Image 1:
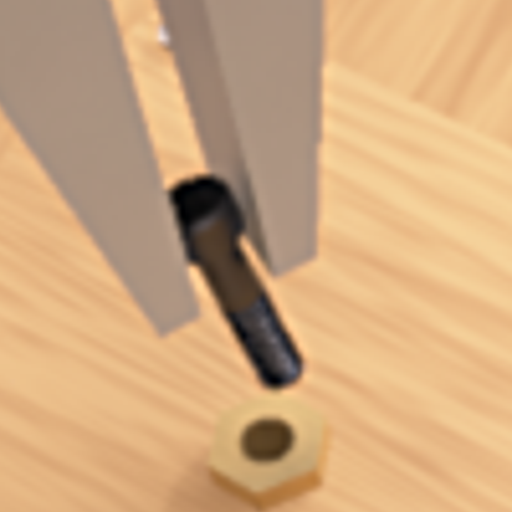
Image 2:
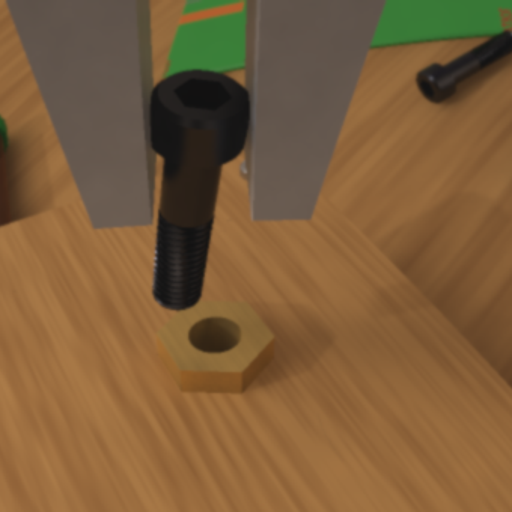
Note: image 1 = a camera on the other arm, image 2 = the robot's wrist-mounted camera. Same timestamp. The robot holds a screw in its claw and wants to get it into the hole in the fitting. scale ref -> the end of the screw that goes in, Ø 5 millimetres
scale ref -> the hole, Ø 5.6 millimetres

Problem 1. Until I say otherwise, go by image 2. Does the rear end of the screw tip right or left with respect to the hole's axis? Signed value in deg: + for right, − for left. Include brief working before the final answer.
Tip at x=176, y=292
20 mm back along its center line: x=197, y=134
If it were straight, that would be at x=166, y=111
The difference has a component of 30.0 px right
At about 12.54 px/mm, that's 30.0 / 12.54 = 2.4 mm
Its rear end leans asin(2.4 / 20) = 7° that way, so its tip points left
Answer: 7

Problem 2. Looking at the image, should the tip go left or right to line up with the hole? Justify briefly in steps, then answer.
Tip at x=176, y=292, hole at x=214, y=334
Gap along the axis ≈ 6.9 mm
Pushed straight in, it lands at x=180, y=343
Its miss has a component of 35.0 px left
Scale that way ≈ 9.64 px/mm
Offset = 35.0 / 9.64 = 3.6 mm
Answer: Right

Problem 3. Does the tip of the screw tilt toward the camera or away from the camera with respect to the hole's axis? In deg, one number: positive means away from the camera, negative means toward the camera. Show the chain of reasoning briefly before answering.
If it were straight, the screw would be seen about 50° from end-on
It's seen about 40° from end-on
Its rear end leans 50 - 40 = 10° toward the camera, so its tip points away from the camera
Answer: 10

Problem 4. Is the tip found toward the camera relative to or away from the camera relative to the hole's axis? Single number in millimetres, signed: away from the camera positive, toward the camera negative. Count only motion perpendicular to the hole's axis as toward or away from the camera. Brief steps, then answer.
Image 2: tip at x=176, y=292, hole at x=214, y=334
Image 1: tip at x=282, y=372, hole at x=266, y=440
Let g be the gap along the axis, d the offset away from image 2's camera, and s the offset to the right in image 2
s ≈ -3.6 mm
In image 2 it looks 4.3 mm out along the axis: 0.73 g + 0.68 d + 0.02 s = 4.3
In image 1 it looks 5.7 mm out along the axis: 0.61 g - 0.76 d - 0.2 s = 5.7
Solving: g = 6.9 mm, d = -1.0 mm
Answer: -1.0

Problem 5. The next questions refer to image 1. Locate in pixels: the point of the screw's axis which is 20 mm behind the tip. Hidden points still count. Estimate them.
x=206, y=231

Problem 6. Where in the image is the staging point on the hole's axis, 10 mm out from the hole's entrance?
x=248, y=377

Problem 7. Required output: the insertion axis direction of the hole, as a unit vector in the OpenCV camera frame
[0.13, 0.63, 0.77]

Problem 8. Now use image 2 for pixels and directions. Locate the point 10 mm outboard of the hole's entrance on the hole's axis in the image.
x=213, y=259

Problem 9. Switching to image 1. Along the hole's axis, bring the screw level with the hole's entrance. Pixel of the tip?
x=294, y=415
